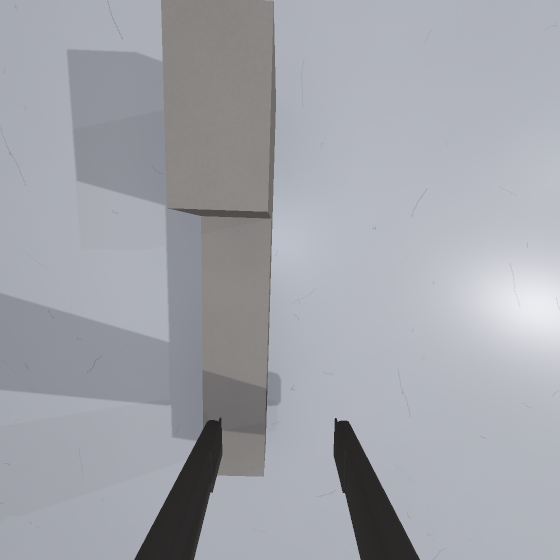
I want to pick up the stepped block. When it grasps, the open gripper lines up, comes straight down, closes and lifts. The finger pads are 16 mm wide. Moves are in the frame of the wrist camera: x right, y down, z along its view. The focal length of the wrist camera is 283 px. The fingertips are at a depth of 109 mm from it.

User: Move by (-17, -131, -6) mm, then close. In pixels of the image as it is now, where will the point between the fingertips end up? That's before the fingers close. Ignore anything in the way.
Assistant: (230, 84)

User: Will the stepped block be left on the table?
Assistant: No
